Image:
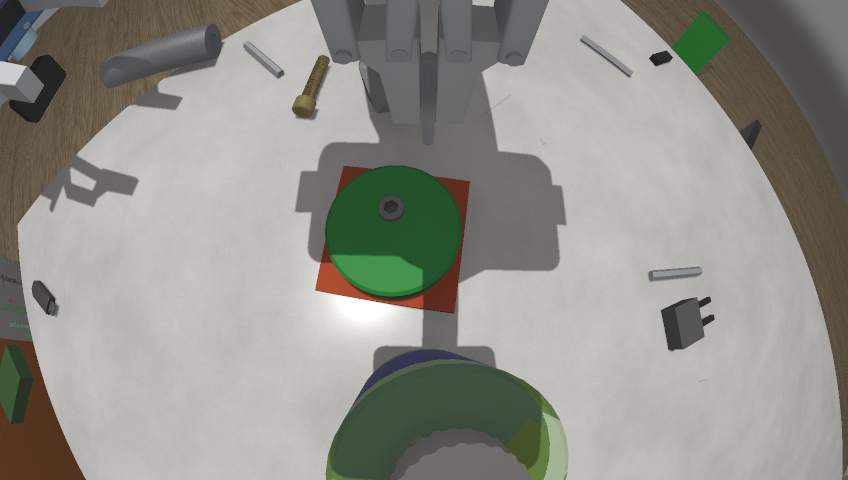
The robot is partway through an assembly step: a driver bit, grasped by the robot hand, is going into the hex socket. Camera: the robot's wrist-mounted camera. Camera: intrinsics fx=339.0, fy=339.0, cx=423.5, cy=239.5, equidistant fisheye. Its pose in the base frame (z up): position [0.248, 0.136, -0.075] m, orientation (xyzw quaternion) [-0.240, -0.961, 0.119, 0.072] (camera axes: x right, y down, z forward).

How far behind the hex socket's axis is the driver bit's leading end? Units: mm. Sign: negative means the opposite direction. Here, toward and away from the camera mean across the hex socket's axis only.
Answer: 24.8

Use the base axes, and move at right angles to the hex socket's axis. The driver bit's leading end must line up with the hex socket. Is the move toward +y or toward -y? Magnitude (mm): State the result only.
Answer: +y, 15.5 mm

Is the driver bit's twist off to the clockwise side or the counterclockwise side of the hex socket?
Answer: counterclockwise

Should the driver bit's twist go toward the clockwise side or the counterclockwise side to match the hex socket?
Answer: clockwise

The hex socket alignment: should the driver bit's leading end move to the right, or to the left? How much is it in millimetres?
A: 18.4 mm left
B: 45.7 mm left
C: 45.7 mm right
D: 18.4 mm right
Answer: A

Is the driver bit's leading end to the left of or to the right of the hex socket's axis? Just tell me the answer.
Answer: right

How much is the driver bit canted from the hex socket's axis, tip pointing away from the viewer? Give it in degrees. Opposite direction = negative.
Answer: -2

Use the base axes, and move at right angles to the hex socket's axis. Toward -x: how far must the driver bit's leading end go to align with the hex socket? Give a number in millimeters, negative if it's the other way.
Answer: -26.7

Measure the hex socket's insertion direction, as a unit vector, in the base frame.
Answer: [-0.06, 0.05, -1.00]

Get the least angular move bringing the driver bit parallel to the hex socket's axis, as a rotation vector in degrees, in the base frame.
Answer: [-2, 1, 0]

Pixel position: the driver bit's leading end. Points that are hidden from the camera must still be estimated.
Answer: (428, 140)

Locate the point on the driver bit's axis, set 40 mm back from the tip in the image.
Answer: (428, 74)

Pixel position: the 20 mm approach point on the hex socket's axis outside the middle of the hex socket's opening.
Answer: (386, 187)

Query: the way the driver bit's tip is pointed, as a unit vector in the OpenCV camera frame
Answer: [0.01, 0.31, 0.95]

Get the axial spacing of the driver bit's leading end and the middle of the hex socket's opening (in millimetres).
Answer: 11.4 mm

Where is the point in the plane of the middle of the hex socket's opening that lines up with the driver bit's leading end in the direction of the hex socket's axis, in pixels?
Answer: (427, 154)
